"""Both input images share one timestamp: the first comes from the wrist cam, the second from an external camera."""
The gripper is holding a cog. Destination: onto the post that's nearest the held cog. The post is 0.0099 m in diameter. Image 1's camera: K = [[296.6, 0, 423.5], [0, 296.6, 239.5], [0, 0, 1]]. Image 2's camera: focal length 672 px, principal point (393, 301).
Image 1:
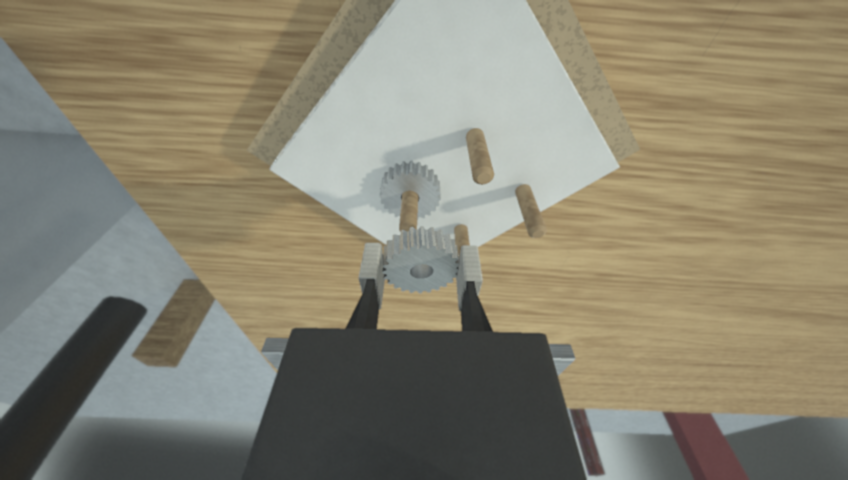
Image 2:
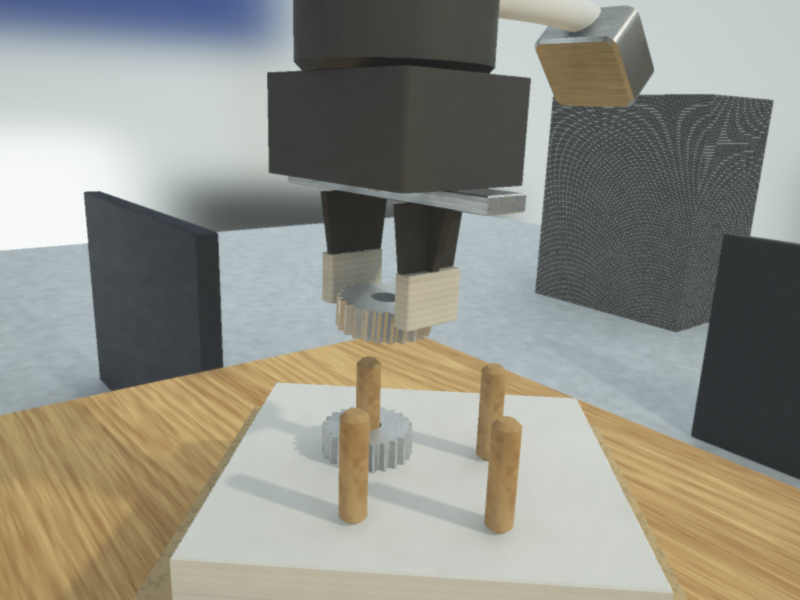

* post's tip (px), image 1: (407, 231)
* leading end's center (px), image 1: (420, 252)
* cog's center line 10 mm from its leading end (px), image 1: (421, 268)
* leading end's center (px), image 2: (383, 326)
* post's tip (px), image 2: (369, 359)
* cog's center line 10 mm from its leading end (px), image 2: (385, 301)
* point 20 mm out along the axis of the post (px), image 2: (370, 310)
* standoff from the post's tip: 15.4 mm
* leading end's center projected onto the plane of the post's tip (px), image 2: (382, 363)
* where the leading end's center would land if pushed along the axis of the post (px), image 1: (420, 230)
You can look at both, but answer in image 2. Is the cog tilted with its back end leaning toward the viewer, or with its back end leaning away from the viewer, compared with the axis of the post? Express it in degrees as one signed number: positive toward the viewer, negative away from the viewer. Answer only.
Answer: 3
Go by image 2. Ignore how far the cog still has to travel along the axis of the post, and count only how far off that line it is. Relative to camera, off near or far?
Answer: Near
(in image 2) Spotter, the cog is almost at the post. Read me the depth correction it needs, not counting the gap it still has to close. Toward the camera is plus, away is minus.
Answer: -4.8 mm
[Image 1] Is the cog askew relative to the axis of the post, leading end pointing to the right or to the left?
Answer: left
